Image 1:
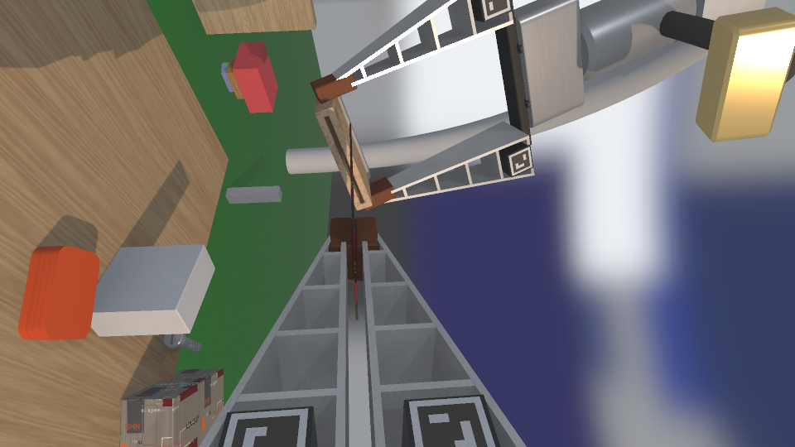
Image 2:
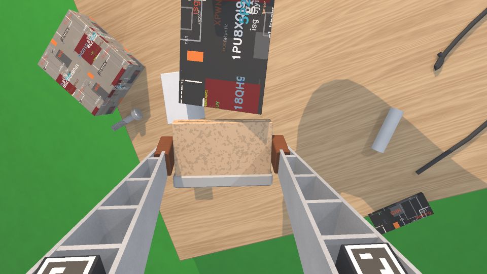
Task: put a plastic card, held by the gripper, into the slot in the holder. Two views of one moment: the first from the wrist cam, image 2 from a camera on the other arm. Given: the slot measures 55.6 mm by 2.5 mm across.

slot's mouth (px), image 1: (345, 163)
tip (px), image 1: (352, 172)
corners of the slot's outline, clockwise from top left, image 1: (323, 117), (328, 116), (364, 203), (360, 204)
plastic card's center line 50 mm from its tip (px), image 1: (353, 217)
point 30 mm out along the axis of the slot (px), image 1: (347, 190)
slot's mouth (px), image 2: (222, 120)
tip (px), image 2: (218, 108)
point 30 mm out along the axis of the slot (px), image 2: (222, 72)
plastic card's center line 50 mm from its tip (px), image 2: (224, 22)
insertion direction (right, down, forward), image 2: [-0.01, 0.96, 0.29]
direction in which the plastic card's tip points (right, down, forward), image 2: [-0.09, 0.95, 0.29]
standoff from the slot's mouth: 8.4 mm
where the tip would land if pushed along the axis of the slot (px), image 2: (219, 121)
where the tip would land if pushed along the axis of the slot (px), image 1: (351, 165)
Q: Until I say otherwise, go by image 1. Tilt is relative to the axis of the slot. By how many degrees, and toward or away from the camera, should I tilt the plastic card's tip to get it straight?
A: 5 degrees, toward the camera.
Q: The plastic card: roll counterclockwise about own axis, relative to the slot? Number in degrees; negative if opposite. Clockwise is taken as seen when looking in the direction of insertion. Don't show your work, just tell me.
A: -18
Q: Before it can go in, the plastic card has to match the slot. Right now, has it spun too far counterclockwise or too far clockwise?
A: clockwise
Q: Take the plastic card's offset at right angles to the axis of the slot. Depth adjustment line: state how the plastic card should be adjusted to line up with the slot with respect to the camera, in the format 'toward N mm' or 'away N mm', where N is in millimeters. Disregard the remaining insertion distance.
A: toward 1.6 mm
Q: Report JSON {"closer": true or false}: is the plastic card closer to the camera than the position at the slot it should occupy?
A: {"closer": false}
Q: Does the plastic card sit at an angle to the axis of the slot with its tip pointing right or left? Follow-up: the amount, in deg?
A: right, 1°
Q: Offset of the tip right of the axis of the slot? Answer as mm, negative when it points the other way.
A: 3.2
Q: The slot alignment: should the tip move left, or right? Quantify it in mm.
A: left, 3.2 mm
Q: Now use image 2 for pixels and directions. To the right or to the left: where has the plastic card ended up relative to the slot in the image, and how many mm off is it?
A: To the left, 2.5 mm
